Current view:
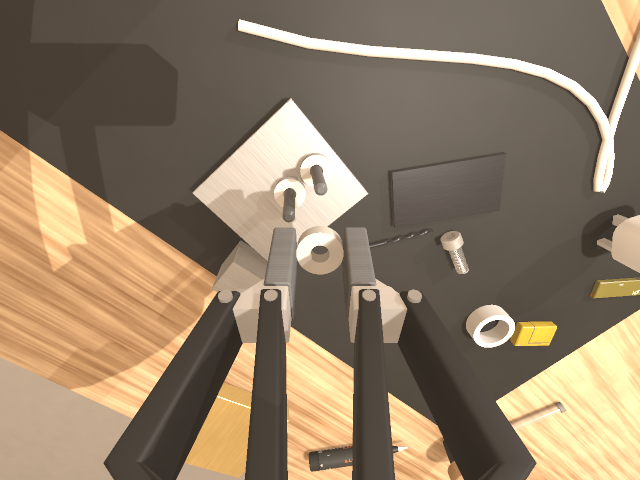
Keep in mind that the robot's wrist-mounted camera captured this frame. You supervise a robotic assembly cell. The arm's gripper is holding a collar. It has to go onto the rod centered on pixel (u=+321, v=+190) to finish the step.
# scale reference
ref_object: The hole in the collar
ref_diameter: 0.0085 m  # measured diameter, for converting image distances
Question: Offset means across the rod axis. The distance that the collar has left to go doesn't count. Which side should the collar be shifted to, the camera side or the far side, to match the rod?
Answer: The camera side, 17 mm.
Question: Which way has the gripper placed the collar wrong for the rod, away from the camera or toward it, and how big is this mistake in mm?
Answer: Away from the camera, 17 mm.
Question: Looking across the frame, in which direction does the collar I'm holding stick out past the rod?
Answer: To the left.
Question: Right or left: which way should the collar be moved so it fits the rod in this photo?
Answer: right
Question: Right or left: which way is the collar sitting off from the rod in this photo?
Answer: left
